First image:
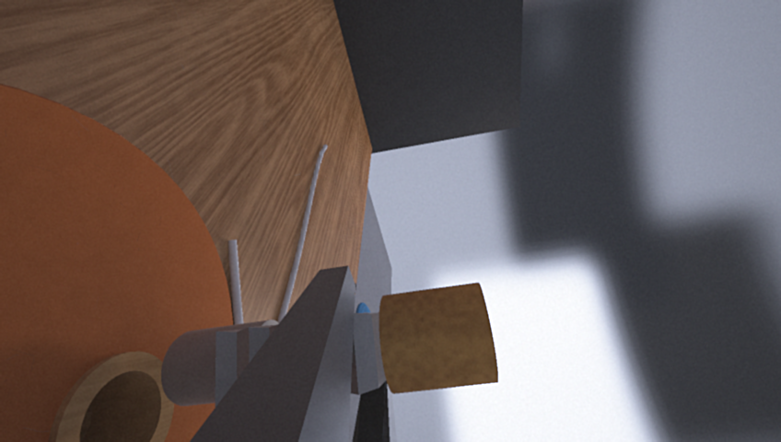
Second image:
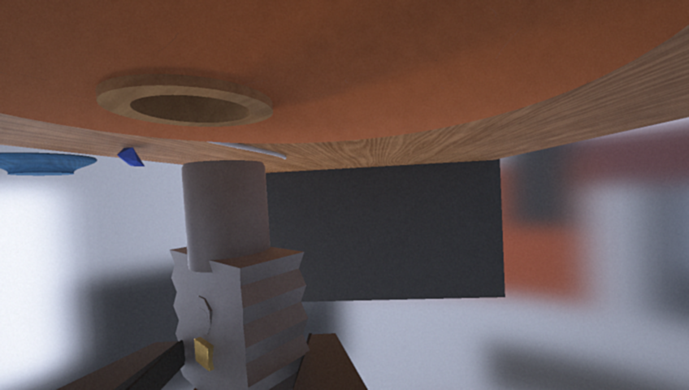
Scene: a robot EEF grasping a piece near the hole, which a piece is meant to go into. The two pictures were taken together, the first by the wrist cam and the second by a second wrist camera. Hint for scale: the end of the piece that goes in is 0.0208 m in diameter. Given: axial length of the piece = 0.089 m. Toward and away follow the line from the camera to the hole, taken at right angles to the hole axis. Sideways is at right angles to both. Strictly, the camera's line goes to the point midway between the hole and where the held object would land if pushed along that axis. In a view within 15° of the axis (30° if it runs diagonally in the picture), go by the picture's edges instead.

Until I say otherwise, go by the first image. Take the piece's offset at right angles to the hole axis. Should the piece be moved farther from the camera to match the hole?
No
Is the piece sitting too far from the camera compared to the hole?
Yes
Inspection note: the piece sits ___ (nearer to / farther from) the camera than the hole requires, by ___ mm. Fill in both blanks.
Farther from, 7.4 mm
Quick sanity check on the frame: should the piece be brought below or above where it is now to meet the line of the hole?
Below
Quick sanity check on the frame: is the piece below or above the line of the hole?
Above
